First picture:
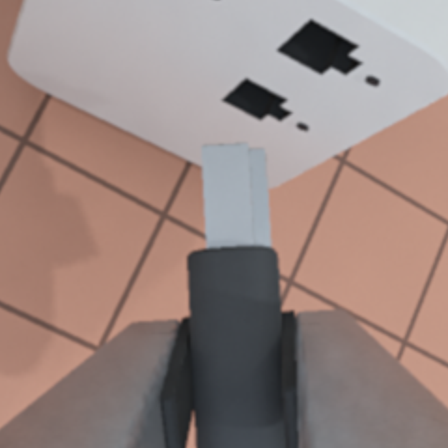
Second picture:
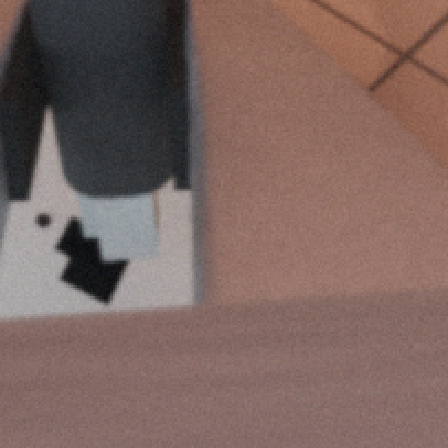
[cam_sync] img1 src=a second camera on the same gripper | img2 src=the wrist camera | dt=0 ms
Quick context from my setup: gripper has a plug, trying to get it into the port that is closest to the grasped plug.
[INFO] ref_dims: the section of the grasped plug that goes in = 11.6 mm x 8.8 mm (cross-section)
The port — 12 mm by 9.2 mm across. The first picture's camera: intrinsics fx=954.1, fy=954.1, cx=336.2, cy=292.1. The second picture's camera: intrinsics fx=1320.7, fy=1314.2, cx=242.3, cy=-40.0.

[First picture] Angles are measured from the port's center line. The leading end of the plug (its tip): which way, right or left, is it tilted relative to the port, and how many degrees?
Left, 24°
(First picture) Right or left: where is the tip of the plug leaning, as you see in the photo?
left
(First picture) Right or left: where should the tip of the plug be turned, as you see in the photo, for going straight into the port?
right
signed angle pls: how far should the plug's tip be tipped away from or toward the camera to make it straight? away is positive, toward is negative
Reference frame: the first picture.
+3°
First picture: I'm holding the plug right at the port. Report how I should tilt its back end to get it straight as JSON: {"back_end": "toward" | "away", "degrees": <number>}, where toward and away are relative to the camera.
{"back_end": "toward", "degrees": 3}
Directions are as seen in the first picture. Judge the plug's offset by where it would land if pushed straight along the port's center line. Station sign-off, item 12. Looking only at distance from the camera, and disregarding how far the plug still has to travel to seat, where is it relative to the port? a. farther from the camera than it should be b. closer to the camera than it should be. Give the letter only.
a
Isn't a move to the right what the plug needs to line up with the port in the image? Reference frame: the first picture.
Yes
